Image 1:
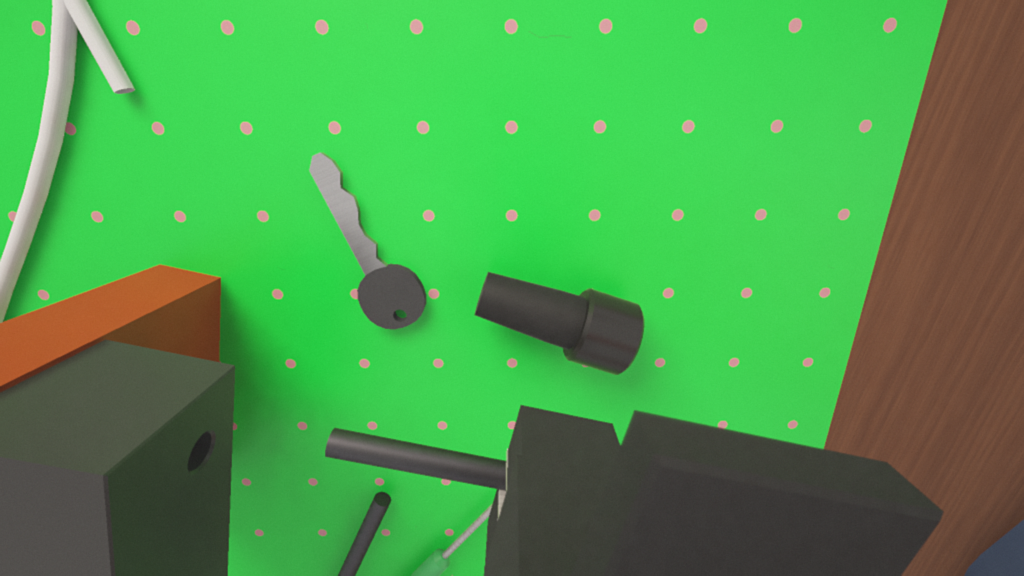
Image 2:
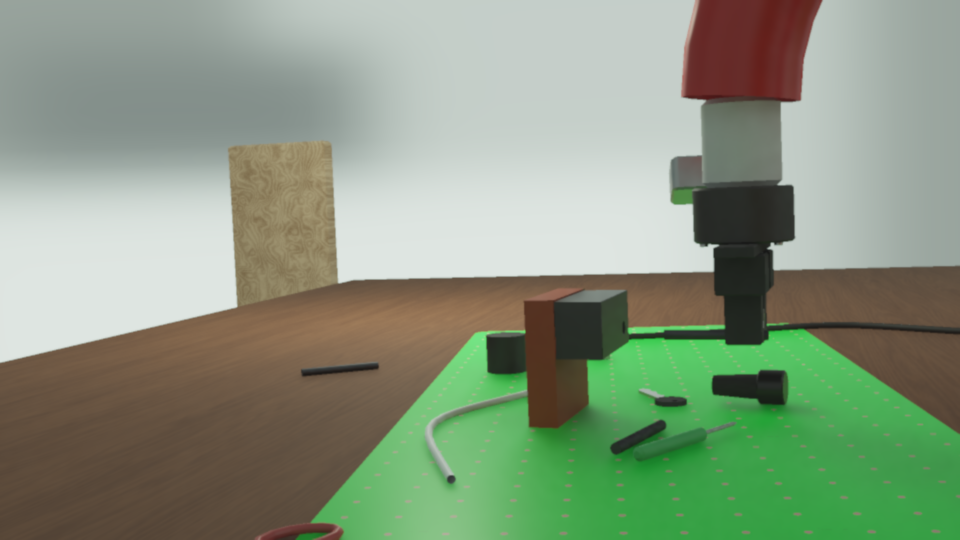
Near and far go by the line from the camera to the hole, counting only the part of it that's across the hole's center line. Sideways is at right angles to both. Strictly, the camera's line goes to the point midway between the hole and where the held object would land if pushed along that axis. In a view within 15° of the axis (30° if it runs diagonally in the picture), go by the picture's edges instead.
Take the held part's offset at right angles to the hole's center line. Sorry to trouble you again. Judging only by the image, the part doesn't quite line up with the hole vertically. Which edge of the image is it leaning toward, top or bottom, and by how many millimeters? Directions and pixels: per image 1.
Top, 6.3 mm
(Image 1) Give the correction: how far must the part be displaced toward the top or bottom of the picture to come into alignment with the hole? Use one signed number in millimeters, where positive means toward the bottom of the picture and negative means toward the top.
+6.3 mm
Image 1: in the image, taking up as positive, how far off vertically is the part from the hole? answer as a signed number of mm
+6.3 mm
